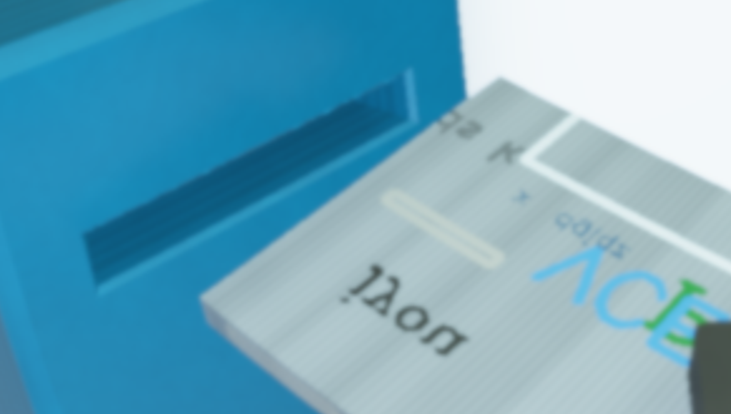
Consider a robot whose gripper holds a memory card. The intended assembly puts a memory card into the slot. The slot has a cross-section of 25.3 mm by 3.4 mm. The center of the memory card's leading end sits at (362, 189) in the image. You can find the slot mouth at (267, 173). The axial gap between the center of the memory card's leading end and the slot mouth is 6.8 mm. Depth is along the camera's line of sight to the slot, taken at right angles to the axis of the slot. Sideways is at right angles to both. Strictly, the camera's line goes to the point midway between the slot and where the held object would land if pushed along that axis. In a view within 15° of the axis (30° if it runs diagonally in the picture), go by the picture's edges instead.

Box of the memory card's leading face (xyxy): [197, 73, 498, 321]

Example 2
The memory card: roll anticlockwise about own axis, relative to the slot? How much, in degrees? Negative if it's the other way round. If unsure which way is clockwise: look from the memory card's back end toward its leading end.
9

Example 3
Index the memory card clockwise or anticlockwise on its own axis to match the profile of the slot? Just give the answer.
Clockwise
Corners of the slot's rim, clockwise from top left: (87, 235), (408, 74), (414, 120), (102, 288)
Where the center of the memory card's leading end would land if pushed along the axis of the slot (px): (284, 157)
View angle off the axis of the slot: 44°

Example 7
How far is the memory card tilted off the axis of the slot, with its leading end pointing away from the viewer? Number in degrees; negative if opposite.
-8

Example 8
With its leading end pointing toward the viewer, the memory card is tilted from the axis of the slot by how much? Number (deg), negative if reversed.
8

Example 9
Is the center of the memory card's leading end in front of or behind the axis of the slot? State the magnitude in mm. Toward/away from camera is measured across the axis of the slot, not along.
Behind, 0.8 mm

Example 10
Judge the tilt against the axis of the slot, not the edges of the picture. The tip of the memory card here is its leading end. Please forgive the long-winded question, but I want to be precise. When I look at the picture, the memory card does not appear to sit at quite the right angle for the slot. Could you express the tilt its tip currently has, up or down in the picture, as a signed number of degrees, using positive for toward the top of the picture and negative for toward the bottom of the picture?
+9°
